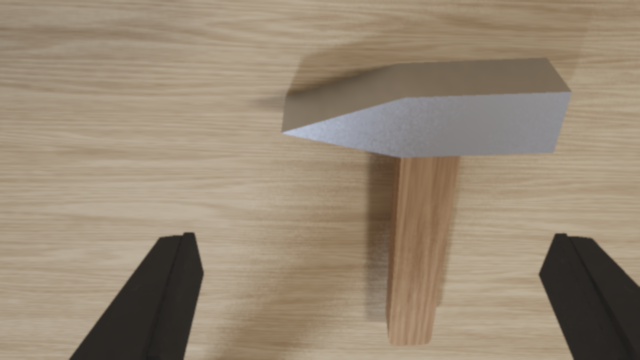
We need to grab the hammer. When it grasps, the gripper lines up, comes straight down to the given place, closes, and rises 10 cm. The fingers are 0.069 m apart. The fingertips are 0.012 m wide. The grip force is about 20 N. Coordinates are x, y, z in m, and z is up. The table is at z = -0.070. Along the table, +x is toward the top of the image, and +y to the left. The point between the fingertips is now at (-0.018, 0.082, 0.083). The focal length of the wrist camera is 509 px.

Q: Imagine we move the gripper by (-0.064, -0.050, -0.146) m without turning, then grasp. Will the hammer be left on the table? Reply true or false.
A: true

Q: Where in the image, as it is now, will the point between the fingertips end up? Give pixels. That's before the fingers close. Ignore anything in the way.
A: (443, 121)
